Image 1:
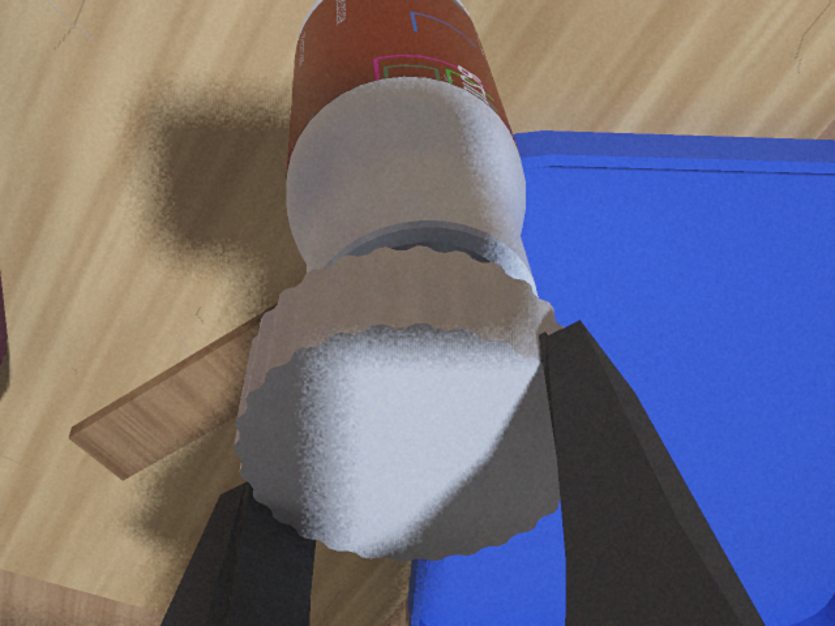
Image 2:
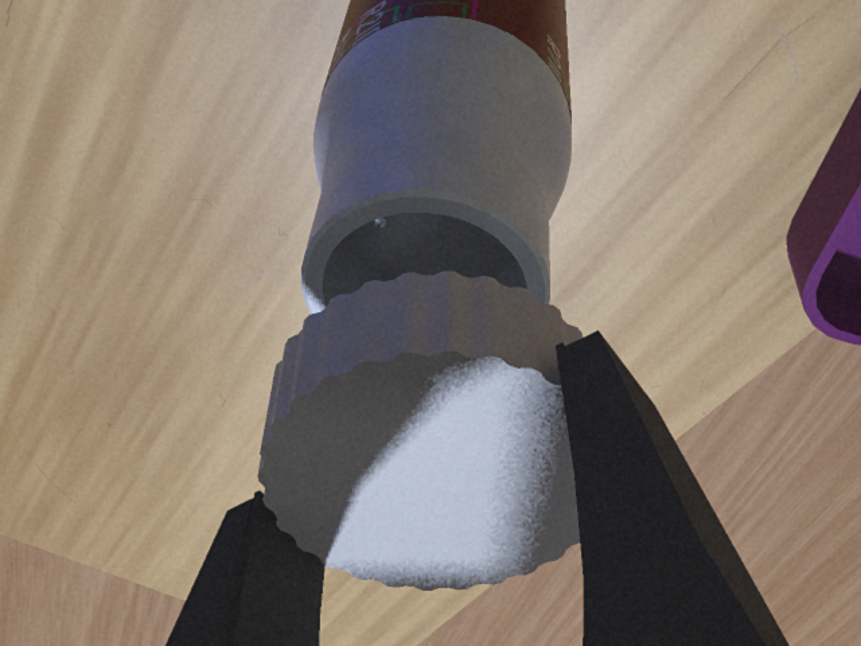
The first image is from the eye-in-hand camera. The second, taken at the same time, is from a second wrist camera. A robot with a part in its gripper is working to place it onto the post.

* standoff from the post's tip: 13.8 mm
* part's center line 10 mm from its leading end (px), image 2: [437, 470]
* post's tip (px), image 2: [424, 295]
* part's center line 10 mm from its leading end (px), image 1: [410, 443]
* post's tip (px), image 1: [423, 323]
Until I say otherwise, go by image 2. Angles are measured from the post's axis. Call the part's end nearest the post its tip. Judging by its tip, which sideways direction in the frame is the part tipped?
Left
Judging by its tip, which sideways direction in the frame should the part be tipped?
Right
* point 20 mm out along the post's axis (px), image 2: [408, 424]
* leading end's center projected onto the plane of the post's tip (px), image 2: [445, 316]
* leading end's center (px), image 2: [436, 401]
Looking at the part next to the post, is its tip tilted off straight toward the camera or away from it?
Its tip is tilted off away from the camera.
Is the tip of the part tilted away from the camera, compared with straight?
Yes
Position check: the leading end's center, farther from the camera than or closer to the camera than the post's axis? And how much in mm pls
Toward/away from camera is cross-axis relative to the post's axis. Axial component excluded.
farther, 3.1 mm
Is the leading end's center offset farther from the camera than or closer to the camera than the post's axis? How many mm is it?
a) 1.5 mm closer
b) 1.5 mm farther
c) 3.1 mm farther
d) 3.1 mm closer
c
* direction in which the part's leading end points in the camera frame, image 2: [0.00, -0.64, 0.77]
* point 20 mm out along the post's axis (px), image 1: [437, 435]
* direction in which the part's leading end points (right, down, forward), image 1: [0.00, -0.64, 0.77]
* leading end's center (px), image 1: [411, 376]
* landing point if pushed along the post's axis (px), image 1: [403, 303]
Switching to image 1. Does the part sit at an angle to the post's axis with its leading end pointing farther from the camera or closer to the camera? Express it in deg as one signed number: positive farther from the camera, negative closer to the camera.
-3
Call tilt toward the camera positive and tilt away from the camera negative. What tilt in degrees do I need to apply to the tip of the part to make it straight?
-3°
